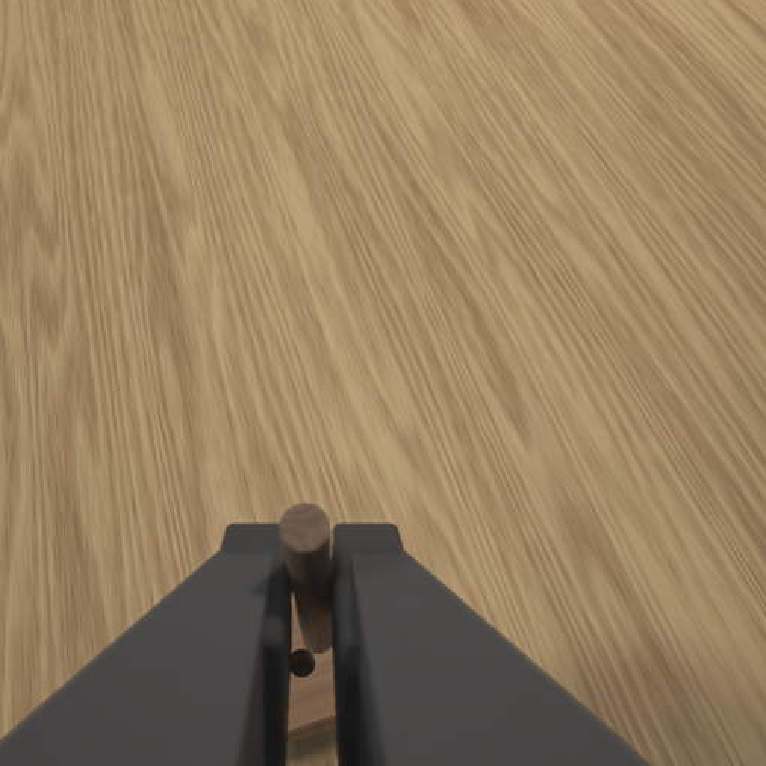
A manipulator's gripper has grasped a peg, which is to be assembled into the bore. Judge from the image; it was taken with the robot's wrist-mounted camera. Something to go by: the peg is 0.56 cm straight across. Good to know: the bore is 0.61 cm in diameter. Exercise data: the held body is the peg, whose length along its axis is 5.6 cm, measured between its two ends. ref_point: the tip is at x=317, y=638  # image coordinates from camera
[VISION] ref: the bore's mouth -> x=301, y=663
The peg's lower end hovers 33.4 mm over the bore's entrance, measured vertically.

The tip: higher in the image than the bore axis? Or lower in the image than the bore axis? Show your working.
Tip at x=317, y=638, bore at x=301, y=663
Gap along the axis ≈ 33.4 mm
Pushed straight in, it lands at x=316, y=673
Its miss has a component of 10.4 px down in the image
Scale that way ≈ 4.69 px/mm
Offset = 10.4 / 4.69 = 2.2 mm
So: Lower
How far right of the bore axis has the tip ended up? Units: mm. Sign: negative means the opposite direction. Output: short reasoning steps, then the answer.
Tip at x=317, y=638, bore at x=301, y=663
Gap along the axis ≈ 33.4 mm
Pushed straight in, it lands at x=316, y=673
Its miss has a component of 15.2 px right
Scale that way ≈ 4.48 px/mm
Offset = 15.2 / 4.48 = 3.4 mm
So: 3.4
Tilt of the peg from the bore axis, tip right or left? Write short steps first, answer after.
Tip at x=317, y=638
50 mm back along its center line: x=306, y=546
If it were straight, that would be at x=321, y=538
The difference has a component of 14.3 px left
At about 8.58 px/mm, that's 14.3 / 8.58 = 1.7 mm
Its top leans asin(1.7 / 50) = 2° that way, so its tip points right
So: Right
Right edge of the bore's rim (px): x=315, y=663
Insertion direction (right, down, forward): [0.00, 0.51, 0.86]
